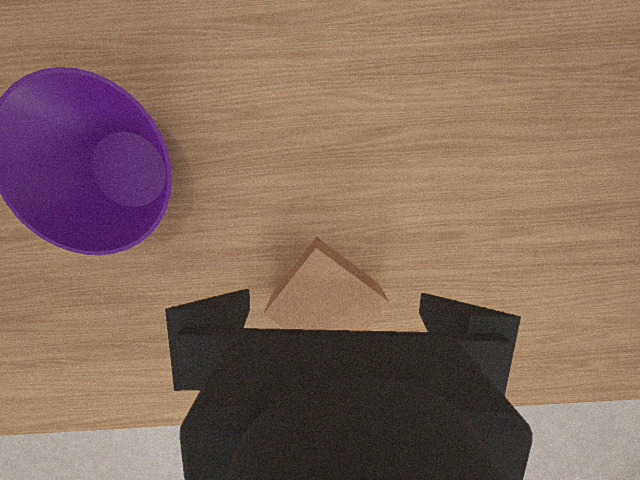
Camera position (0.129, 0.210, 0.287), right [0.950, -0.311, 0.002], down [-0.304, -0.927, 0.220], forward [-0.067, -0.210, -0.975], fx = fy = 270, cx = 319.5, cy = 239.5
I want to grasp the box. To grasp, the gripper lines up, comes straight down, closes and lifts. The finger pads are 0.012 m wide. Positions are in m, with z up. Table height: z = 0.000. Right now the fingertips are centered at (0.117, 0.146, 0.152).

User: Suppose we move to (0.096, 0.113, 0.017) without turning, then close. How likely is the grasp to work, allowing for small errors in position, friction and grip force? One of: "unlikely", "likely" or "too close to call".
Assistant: unlikely

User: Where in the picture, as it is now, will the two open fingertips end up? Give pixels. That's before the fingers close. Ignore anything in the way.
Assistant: (274, 277) and (361, 279)

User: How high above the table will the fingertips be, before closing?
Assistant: 0.017 m
